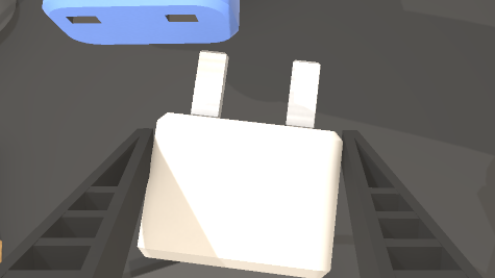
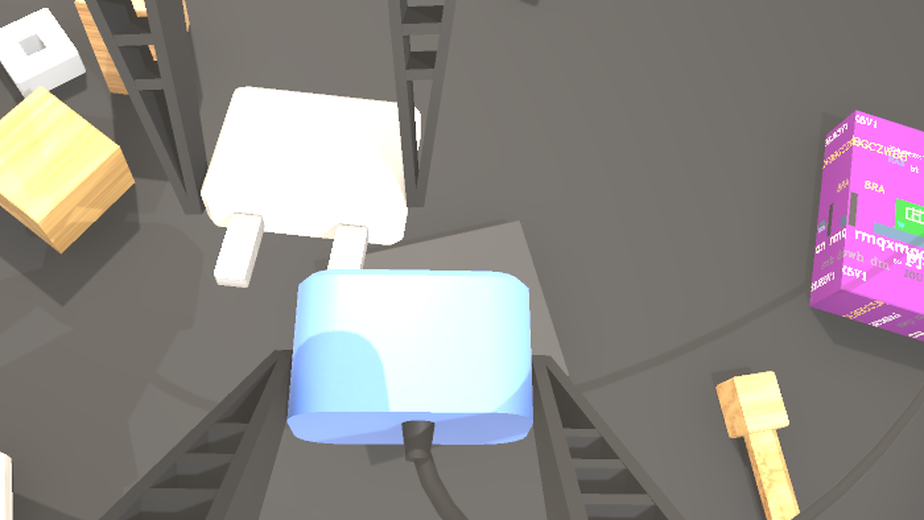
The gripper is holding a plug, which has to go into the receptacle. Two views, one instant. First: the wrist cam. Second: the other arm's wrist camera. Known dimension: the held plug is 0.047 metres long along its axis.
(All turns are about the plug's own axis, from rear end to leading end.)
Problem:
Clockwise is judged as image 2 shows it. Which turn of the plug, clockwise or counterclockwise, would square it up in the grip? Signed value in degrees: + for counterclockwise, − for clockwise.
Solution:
5
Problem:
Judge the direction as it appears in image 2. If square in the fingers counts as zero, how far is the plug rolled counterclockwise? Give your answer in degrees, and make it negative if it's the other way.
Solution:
-5
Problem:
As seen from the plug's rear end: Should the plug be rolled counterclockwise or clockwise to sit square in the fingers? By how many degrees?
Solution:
5° clockwise
